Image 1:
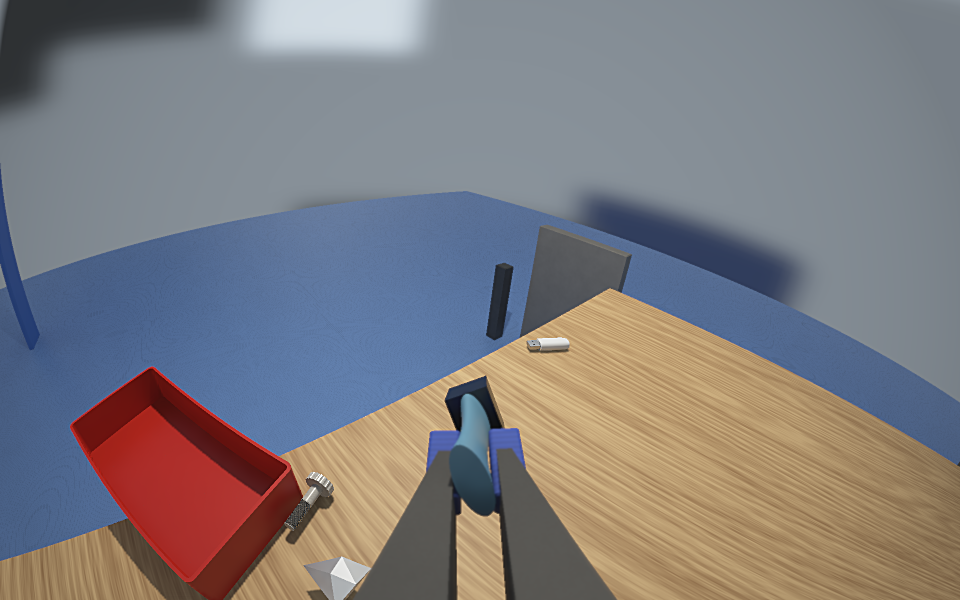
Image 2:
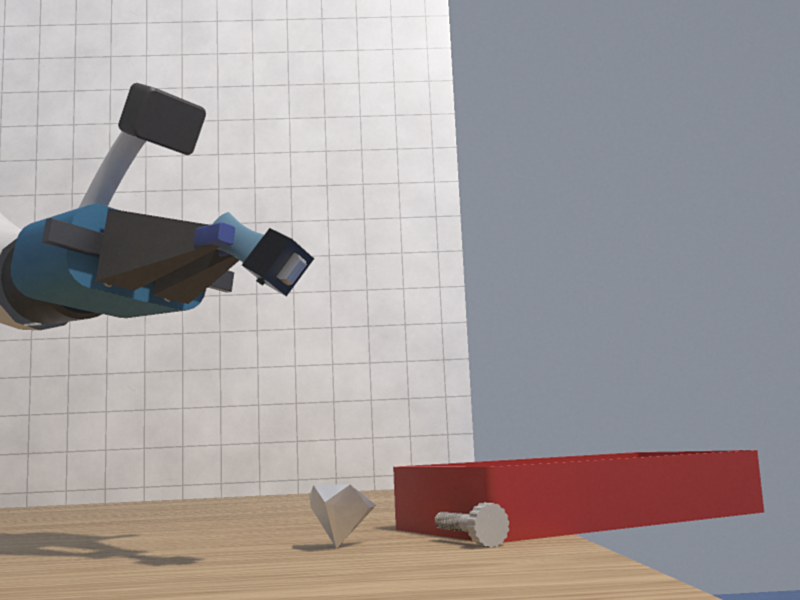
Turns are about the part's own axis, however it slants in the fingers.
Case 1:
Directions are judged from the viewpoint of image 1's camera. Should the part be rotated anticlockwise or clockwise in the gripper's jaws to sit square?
Clockwise
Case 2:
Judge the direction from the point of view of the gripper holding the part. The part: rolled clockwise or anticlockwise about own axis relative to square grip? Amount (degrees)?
Anticlockwise, 18°
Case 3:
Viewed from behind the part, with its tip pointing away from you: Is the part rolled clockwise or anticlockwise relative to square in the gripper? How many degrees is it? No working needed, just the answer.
Anticlockwise, 18°
